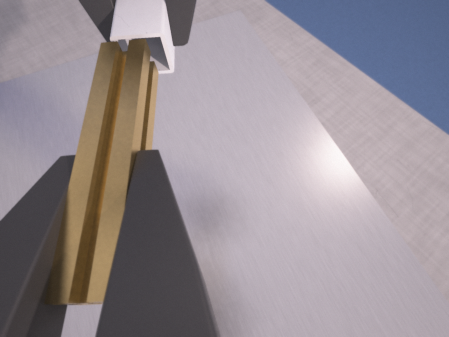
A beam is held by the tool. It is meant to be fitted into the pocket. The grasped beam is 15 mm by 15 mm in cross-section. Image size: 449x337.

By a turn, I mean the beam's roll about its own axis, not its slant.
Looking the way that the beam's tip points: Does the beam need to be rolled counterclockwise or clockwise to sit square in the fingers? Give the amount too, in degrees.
2 degrees clockwise

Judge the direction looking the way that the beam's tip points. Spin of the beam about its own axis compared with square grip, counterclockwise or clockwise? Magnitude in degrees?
2 degrees counterclockwise
